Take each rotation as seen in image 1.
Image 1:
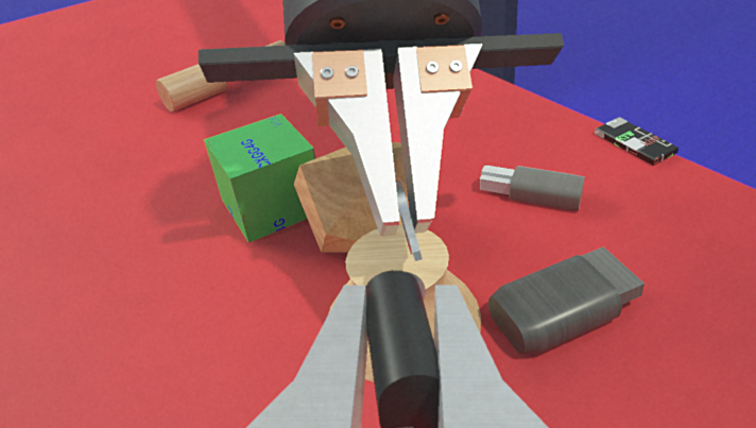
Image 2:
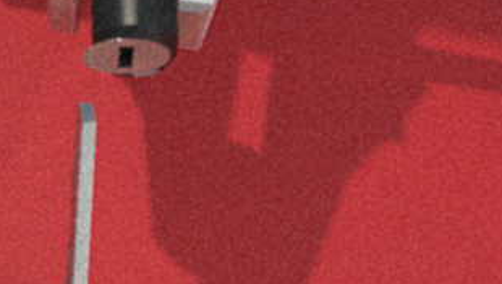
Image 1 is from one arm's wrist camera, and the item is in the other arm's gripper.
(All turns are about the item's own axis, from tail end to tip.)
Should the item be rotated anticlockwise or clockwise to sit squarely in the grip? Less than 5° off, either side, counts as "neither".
Clockwise

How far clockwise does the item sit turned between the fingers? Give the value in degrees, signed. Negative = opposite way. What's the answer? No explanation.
-11
